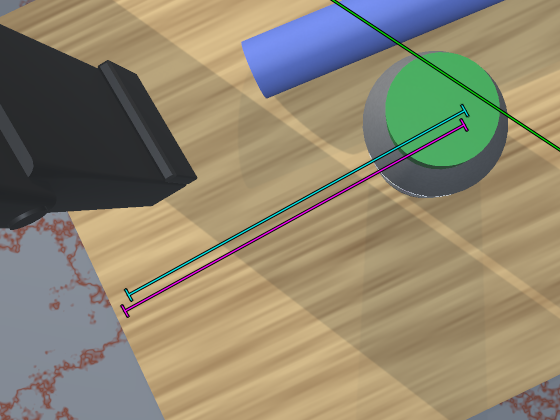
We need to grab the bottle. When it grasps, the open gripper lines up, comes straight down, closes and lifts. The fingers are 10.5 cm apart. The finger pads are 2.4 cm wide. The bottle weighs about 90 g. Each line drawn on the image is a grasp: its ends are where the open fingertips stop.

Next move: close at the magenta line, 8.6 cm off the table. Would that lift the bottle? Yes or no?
No
